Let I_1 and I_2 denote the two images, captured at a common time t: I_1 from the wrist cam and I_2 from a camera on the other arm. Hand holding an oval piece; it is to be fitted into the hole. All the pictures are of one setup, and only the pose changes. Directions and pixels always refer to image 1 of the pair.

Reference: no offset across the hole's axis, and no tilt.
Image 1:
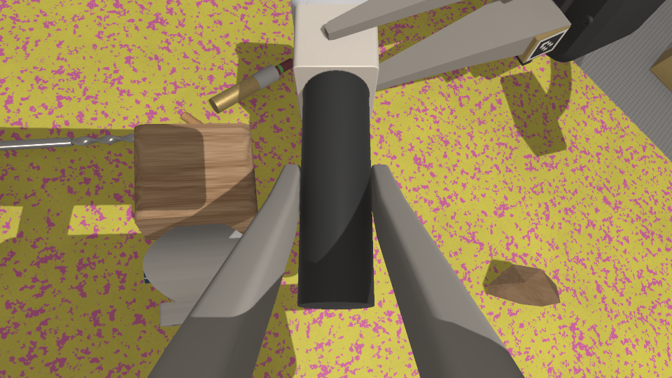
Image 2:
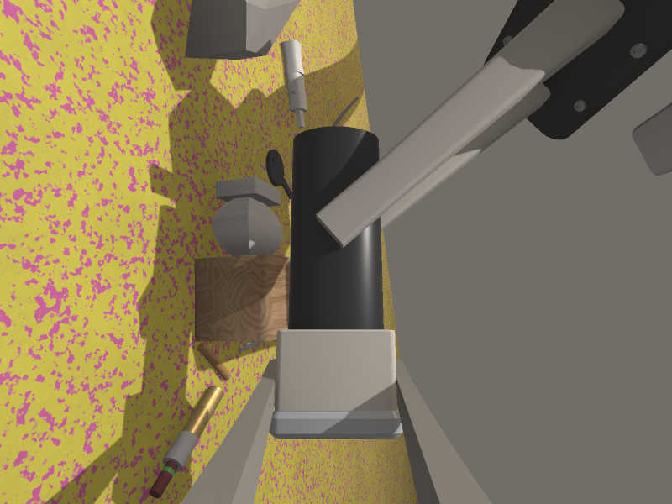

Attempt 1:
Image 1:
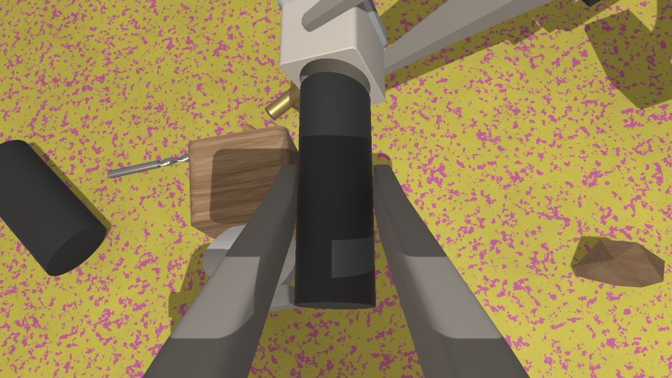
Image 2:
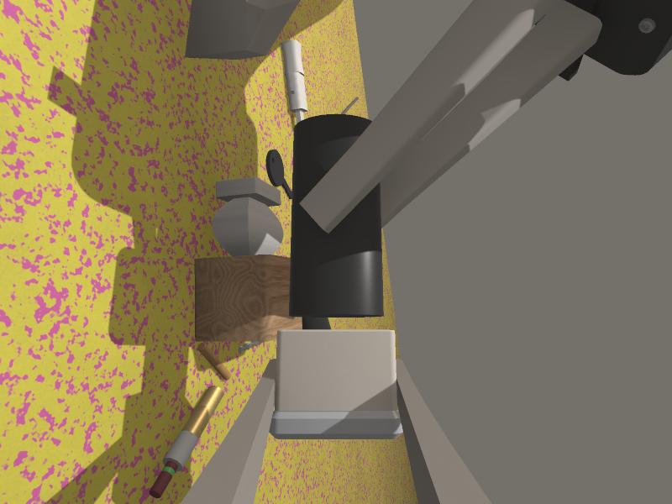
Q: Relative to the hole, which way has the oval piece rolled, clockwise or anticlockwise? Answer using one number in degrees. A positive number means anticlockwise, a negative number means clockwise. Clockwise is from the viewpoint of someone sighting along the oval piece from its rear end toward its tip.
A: 0
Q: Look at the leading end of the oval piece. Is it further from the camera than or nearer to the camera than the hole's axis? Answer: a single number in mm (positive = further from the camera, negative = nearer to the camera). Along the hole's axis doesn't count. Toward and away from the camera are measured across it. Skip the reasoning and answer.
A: -0.1
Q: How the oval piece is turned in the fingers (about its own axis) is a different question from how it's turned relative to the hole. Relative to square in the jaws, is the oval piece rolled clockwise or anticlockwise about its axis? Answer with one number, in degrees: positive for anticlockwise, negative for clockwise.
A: 21
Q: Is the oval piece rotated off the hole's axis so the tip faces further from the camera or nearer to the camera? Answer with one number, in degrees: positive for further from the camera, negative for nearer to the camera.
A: 0
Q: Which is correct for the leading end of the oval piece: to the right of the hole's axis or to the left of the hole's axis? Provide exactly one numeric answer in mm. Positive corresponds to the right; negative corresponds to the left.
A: 0.1

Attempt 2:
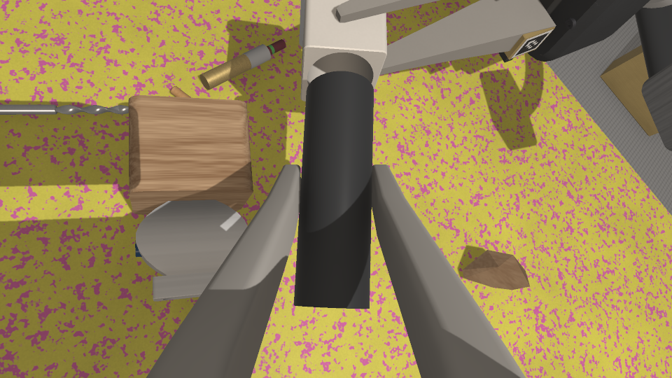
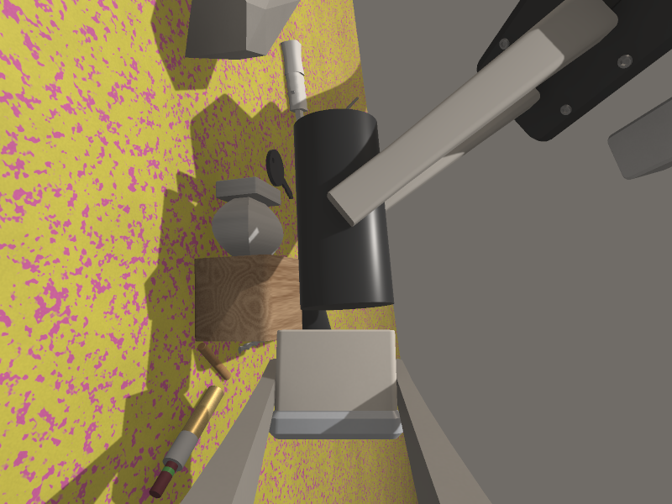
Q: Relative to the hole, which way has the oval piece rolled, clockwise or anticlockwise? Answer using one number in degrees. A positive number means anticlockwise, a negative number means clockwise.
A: 0
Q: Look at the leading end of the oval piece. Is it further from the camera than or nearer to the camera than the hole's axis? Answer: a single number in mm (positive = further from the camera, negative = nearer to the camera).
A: -4.1
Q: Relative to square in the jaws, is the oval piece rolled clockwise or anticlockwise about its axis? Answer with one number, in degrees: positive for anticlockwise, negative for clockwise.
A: -6
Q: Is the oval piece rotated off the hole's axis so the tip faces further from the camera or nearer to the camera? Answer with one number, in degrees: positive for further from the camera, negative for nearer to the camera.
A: -3

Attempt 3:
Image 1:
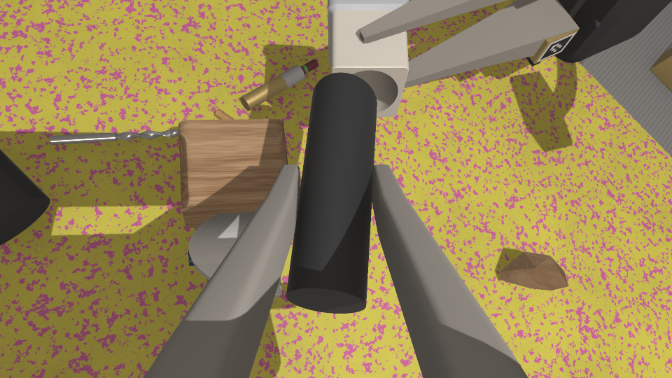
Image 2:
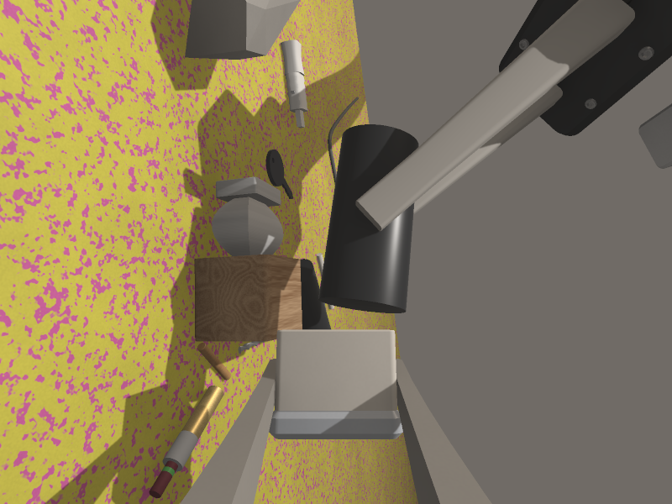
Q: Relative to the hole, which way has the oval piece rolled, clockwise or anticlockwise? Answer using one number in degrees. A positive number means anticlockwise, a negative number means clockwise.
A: 7
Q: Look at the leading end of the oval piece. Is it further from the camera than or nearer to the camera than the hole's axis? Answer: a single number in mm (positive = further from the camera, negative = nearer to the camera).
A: -10.3
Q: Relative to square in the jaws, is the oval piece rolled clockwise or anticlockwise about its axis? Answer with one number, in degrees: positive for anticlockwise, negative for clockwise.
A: 6
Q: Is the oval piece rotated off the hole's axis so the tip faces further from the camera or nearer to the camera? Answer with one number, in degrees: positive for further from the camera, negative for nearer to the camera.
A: 8
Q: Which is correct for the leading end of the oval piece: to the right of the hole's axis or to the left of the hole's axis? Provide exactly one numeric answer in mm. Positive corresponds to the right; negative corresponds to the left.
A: -8.4

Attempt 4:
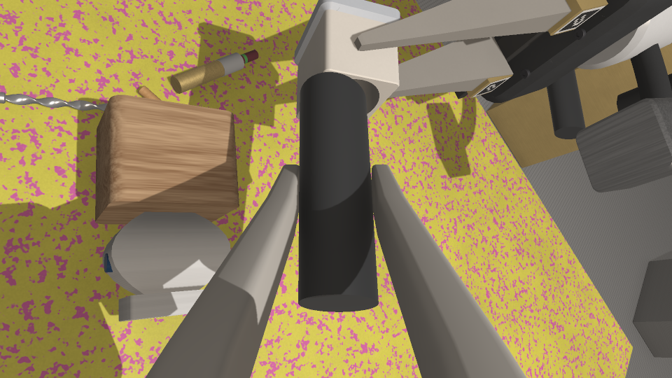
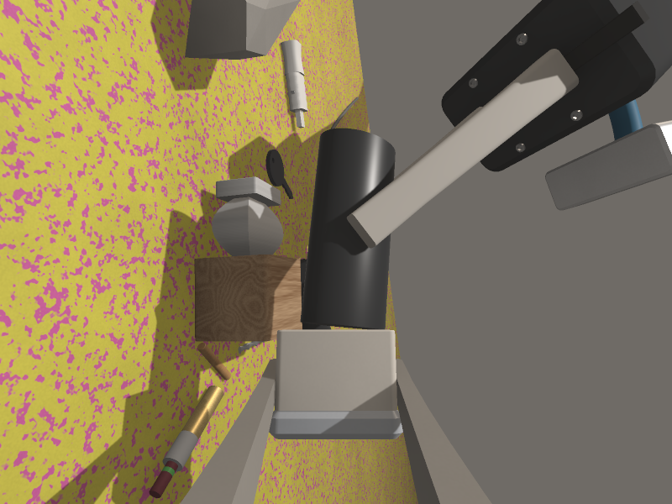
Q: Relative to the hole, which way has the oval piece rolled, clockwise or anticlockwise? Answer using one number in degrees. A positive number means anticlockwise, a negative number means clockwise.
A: 31
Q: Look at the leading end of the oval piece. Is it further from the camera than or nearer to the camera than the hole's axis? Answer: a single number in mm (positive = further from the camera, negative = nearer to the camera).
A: -4.5
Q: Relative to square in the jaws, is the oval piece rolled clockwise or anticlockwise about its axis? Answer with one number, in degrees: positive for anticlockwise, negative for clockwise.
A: 11
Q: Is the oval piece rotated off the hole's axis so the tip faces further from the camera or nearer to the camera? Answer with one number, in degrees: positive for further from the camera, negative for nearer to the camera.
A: 5
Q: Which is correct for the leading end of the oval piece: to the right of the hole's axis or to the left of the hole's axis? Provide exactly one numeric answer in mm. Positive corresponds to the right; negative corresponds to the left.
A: -4.0
